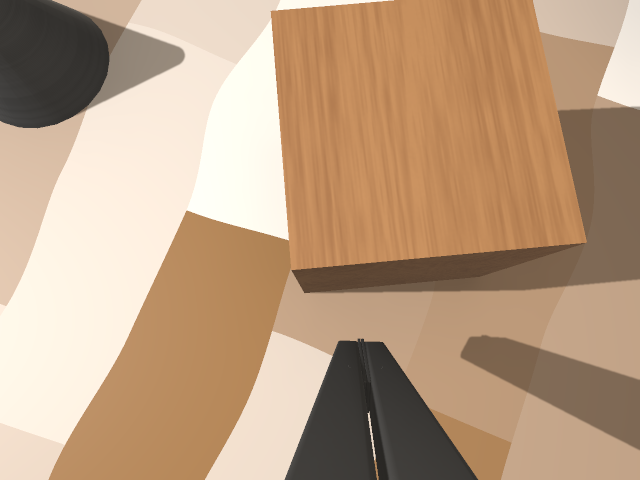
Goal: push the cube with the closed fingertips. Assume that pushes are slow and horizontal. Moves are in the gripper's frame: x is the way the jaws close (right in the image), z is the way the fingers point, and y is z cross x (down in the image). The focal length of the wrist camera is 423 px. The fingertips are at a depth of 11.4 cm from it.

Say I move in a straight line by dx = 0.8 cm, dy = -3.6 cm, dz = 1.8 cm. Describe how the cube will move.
It slides along with almost no turn.

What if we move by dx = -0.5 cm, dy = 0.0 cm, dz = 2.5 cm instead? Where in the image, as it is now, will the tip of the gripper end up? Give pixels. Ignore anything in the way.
(339, 313)

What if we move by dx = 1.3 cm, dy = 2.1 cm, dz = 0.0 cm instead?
(402, 422)

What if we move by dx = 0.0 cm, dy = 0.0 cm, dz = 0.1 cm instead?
(359, 349)
